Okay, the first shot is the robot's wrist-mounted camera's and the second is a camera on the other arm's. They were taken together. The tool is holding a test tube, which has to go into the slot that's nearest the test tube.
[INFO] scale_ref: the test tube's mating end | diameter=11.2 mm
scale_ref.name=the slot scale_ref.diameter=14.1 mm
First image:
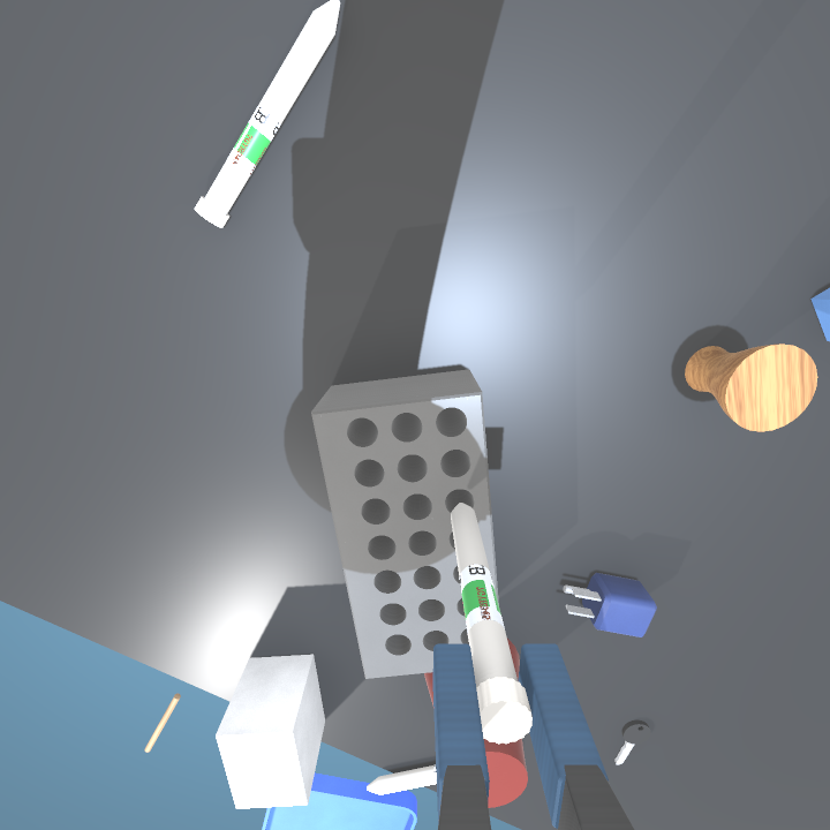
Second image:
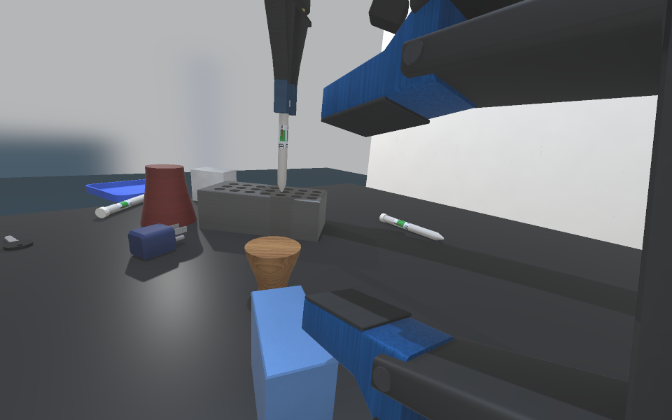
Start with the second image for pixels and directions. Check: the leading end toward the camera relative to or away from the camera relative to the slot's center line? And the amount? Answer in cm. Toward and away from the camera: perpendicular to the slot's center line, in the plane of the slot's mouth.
0.05 cm toward
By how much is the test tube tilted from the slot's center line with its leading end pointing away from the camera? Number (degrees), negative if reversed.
0
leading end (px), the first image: [460, 505]
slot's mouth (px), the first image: [459, 502]
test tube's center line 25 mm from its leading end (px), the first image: [466, 534]
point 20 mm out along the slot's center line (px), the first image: [463, 524]
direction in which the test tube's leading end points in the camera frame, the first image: [-0.01, -0.31, 0.95]
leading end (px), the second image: [281, 191]
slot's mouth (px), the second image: [280, 195]
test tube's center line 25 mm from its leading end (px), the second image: [282, 171]
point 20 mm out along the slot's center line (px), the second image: [281, 179]
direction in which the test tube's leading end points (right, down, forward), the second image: [-0.08, 0.96, 0.27]
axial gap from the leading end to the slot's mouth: 0.48 cm
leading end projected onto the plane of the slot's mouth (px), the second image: [281, 195]
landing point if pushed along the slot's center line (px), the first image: [459, 500]
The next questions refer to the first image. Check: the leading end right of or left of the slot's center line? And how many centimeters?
0.03 cm right
